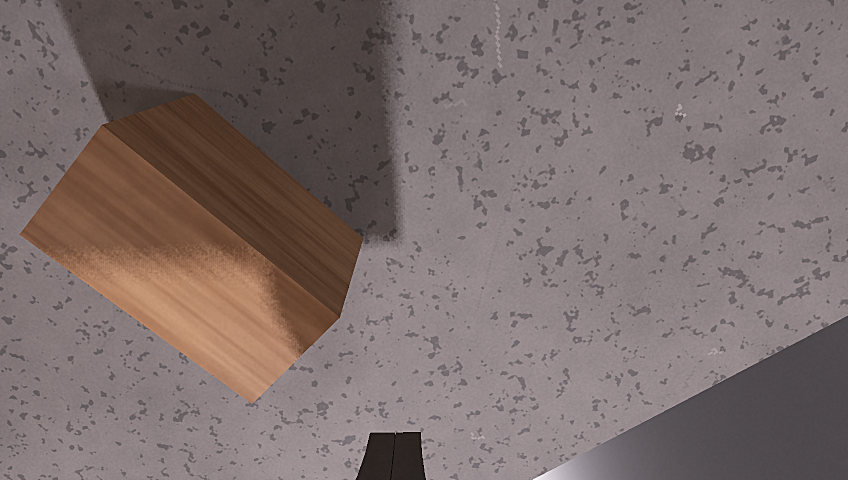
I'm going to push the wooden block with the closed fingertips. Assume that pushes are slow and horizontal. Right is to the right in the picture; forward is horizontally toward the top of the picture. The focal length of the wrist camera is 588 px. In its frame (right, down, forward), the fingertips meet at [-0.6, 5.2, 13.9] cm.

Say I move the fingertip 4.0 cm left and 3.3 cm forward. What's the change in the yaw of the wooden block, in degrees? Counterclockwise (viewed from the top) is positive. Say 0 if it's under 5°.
-21
